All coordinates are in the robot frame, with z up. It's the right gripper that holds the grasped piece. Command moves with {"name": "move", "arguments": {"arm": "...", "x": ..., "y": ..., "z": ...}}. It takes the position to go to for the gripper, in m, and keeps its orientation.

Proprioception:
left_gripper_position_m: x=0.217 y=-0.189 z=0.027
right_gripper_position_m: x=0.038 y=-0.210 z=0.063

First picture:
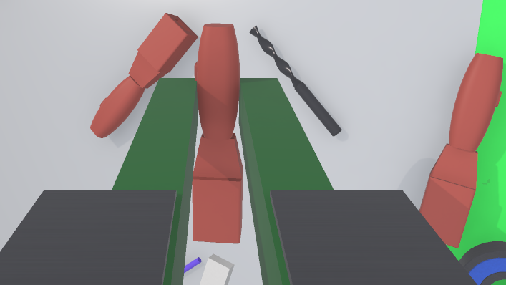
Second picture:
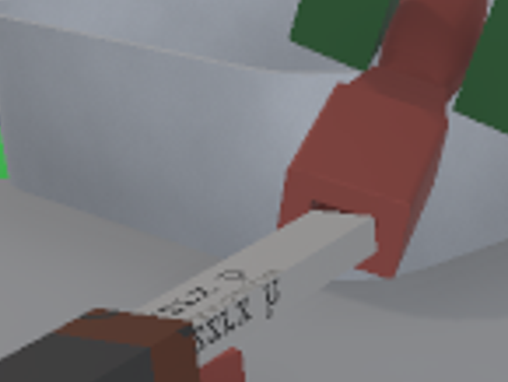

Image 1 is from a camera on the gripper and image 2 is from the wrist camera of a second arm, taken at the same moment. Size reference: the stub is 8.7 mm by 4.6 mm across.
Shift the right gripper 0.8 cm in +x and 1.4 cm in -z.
{"name": "move", "arguments": {"arm": "right", "x": 0.046, "y": -0.210, "z": 0.049}}
